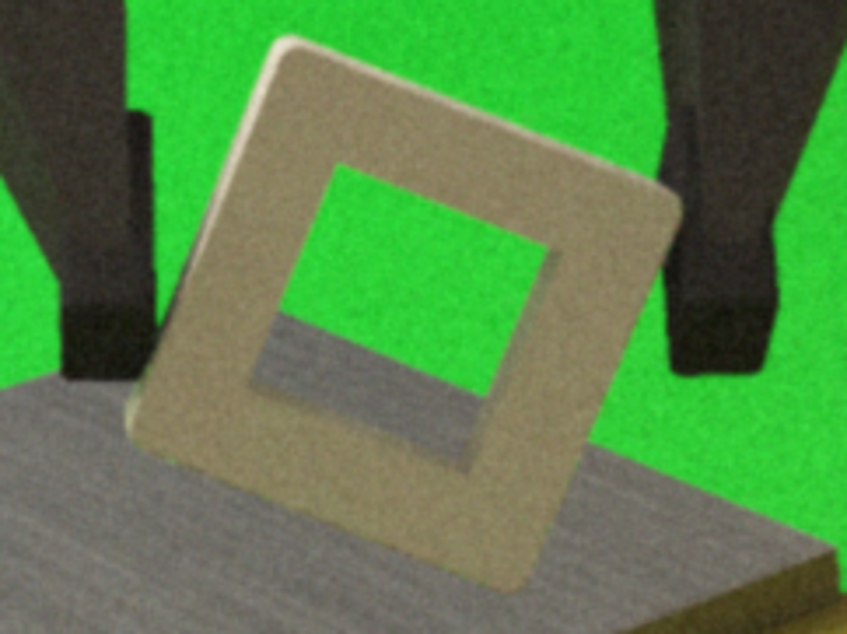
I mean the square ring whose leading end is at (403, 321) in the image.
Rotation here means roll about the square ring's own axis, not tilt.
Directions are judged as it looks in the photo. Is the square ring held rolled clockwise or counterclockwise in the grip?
clockwise
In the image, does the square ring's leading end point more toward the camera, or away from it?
toward
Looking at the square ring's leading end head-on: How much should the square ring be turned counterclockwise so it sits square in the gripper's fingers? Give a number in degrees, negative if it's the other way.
22
